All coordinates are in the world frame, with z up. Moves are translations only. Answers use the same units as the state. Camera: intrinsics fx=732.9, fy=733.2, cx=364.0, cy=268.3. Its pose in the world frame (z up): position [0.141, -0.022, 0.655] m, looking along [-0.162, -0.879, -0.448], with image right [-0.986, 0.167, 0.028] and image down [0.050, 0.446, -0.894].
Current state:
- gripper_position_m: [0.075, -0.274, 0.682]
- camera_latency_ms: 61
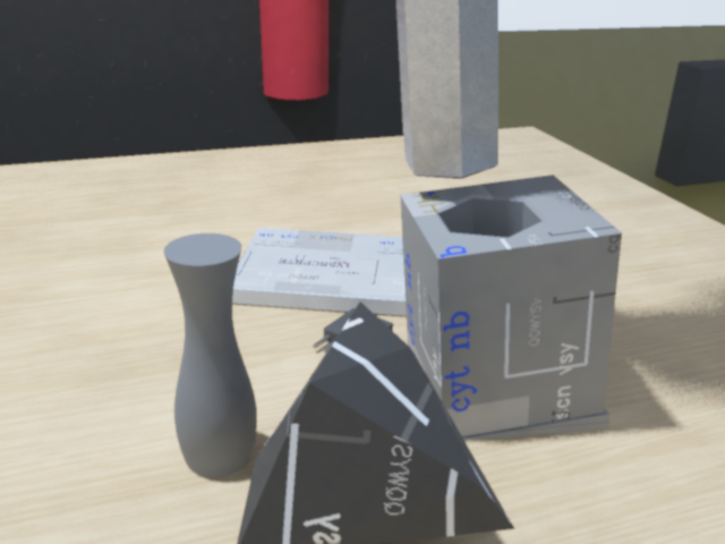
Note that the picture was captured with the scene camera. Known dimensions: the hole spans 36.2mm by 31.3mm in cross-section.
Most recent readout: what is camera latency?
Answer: 61 ms
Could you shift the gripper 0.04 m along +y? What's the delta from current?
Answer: [0.000, 0.040, 0.000]
